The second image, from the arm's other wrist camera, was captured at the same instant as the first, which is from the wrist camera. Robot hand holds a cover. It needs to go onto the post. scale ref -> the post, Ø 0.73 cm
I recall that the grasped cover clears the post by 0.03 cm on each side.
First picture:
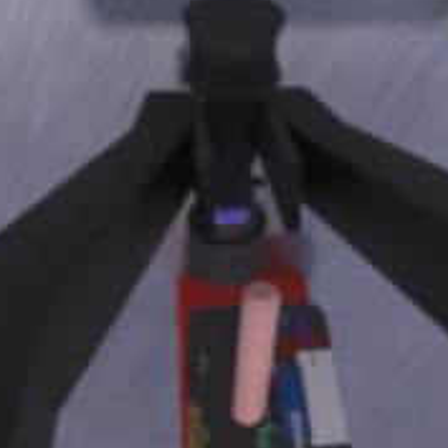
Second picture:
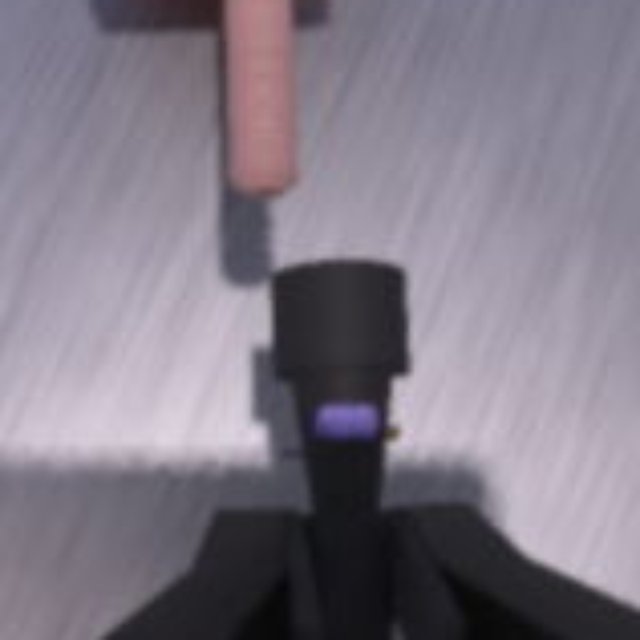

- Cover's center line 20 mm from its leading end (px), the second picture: (345, 468)
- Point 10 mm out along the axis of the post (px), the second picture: (267, 286)

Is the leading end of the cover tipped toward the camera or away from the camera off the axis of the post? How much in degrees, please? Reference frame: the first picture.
2° toward

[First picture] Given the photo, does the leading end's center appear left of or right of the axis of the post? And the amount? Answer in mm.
7 mm left

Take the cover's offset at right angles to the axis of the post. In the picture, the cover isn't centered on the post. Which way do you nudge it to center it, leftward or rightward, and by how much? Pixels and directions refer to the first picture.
Rightward, 7 mm
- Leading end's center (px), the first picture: (225, 260)

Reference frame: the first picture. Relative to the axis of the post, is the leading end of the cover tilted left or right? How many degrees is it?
0°
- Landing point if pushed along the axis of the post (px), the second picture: (334, 194)
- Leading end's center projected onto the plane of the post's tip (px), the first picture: (223, 290)
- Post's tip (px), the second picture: (264, 193)
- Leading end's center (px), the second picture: (337, 273)
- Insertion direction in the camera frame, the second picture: [-0.02, -0.99, 0.17]
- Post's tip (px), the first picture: (262, 291)
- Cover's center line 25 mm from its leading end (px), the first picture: (229, 152)
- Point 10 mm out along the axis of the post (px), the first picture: (265, 256)
